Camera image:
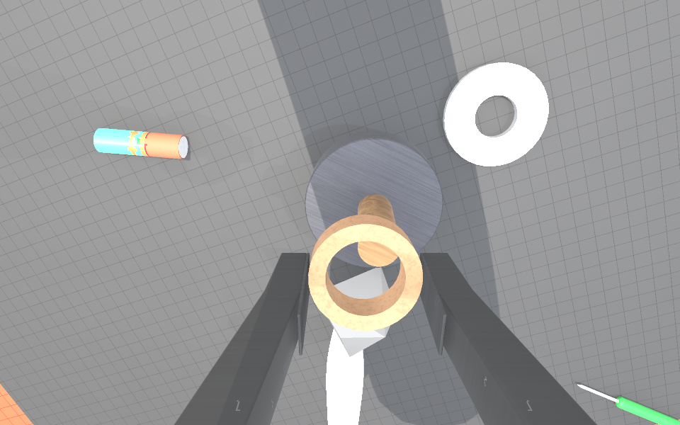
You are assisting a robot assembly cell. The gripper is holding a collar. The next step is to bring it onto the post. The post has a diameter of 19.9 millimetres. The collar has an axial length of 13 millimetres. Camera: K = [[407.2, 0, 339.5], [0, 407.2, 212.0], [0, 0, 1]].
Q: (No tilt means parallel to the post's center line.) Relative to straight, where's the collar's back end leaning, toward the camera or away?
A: It's leaning toward the camera.
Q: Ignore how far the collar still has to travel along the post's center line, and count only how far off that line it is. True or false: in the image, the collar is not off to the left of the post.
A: False
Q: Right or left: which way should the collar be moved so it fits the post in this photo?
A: right
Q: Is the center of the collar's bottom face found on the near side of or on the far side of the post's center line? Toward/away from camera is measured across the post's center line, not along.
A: Near side
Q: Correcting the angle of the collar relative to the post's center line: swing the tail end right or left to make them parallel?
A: Left
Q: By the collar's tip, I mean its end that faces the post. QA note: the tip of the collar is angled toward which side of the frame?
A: Left
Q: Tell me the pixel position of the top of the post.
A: [379, 247]
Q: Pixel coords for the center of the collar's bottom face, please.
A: [363, 265]
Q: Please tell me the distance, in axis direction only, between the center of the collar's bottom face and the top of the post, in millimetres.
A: 38 mm
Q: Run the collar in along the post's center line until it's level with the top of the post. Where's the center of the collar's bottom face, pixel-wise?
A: [362, 225]
